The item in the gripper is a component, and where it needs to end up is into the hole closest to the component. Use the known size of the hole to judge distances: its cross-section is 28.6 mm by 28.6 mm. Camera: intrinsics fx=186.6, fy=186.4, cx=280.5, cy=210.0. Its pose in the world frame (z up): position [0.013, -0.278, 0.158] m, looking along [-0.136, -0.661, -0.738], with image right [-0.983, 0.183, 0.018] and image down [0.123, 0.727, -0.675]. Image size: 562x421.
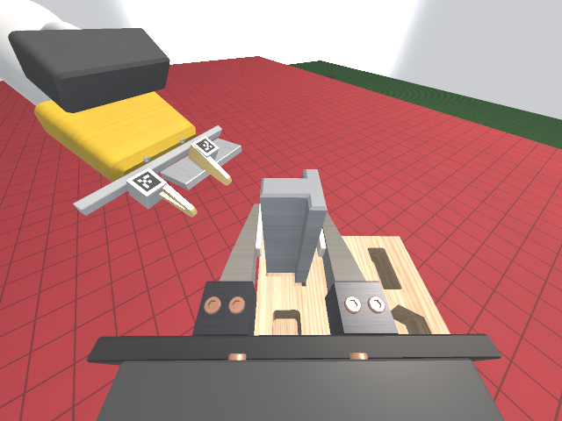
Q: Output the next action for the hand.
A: It's lined up and straight, so slide it straight in.
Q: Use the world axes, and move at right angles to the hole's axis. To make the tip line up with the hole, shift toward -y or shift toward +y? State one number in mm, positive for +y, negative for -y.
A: 0
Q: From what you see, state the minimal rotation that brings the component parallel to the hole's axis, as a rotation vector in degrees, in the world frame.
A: [0, 0, 0]
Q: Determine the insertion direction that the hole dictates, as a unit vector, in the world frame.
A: [0.00, 0.00, -1.00]
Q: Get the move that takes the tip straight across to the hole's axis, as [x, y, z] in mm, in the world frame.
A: [0.0, 0.0, 0.0]
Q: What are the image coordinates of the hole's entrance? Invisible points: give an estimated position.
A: (285, 266)
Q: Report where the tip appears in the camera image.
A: (285, 265)
